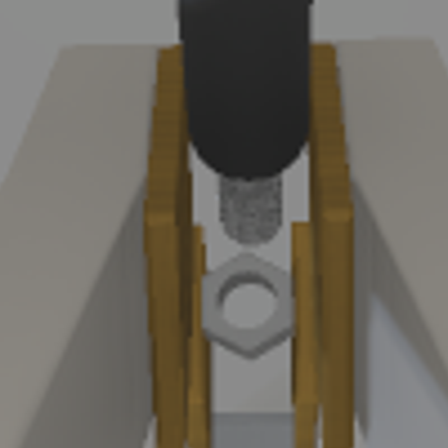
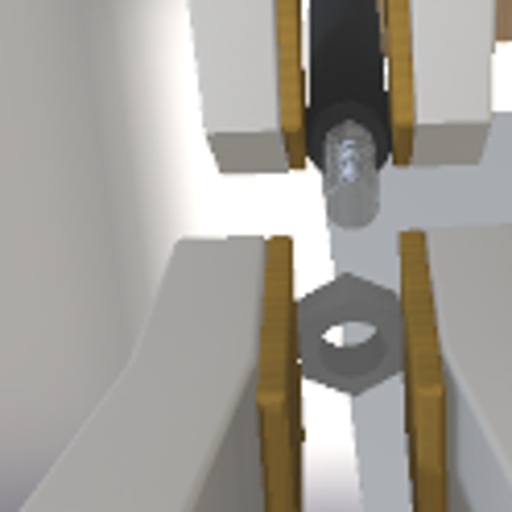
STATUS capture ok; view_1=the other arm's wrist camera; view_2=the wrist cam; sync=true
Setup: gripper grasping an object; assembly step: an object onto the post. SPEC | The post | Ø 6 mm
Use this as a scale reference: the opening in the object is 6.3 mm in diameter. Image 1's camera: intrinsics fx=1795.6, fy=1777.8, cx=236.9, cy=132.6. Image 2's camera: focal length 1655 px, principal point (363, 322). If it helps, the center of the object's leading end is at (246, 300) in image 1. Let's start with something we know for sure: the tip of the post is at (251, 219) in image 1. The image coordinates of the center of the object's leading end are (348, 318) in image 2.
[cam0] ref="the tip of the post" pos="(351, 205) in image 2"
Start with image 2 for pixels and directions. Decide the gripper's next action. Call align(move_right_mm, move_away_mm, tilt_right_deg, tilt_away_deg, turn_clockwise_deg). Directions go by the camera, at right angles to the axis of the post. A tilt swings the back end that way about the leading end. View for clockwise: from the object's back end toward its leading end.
align(0.8, -1.5, -3, -8, 0)

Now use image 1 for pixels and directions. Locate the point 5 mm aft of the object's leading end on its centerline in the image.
(250, 311)

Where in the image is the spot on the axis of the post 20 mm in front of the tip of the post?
(254, 300)

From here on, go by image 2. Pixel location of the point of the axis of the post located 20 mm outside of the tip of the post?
(355, 288)

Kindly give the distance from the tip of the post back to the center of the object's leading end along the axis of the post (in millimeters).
23.4

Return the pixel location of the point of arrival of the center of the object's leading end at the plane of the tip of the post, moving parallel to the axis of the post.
(344, 218)

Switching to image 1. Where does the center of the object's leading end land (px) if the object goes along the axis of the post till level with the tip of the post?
(242, 205)
